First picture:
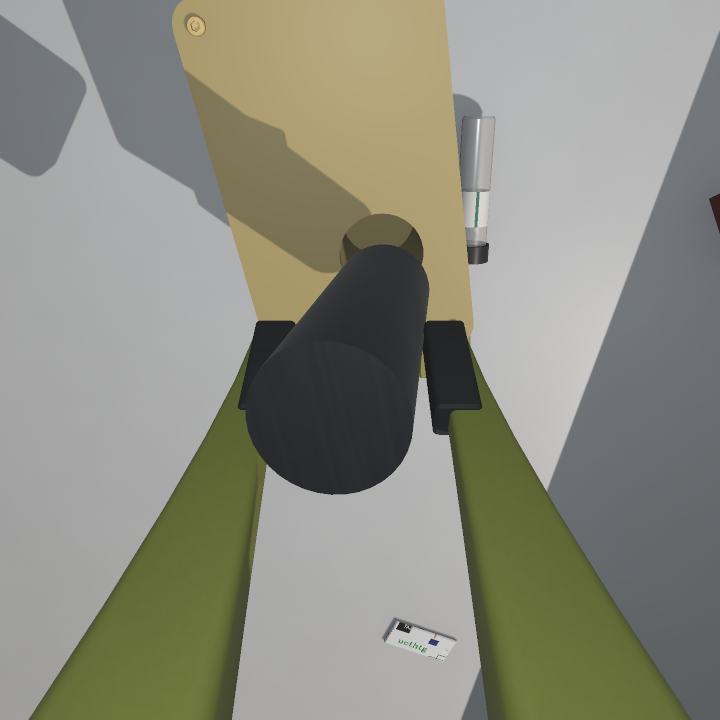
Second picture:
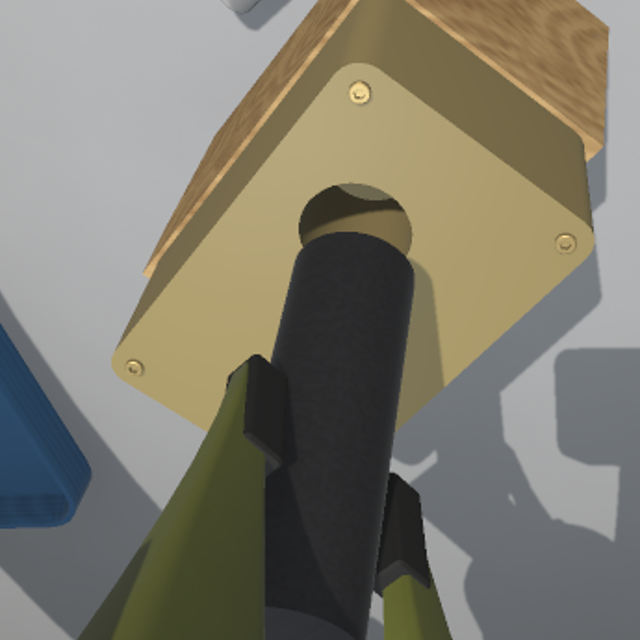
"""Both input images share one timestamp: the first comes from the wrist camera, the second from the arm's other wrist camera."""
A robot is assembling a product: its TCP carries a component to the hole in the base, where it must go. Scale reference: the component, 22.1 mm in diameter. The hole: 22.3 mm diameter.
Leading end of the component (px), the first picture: (383,290)
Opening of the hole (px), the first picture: (381,255)
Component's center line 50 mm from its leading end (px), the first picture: (352,363)
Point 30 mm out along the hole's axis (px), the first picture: (385,301)
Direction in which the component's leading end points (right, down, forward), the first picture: [0.14, -0.35, 0.93]
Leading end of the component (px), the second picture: (354,276)
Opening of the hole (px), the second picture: (355,233)
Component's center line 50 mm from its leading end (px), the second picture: (308,513)
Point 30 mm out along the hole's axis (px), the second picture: (334,324)
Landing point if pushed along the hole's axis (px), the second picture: (364,226)
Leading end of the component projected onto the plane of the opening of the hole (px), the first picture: (381,264)
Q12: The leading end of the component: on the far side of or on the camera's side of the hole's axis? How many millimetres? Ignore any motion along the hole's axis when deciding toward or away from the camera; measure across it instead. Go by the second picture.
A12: Camera's side, 2.1 mm
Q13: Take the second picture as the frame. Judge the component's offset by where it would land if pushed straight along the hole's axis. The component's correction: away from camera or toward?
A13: Away from the camera.
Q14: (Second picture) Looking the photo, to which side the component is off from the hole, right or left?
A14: Right
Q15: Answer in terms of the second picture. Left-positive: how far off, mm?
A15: -1.6 mm
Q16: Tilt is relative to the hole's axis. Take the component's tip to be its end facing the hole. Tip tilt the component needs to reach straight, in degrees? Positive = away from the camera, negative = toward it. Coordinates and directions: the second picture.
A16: +12°
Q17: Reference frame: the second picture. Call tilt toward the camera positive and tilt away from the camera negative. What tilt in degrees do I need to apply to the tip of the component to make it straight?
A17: -12°
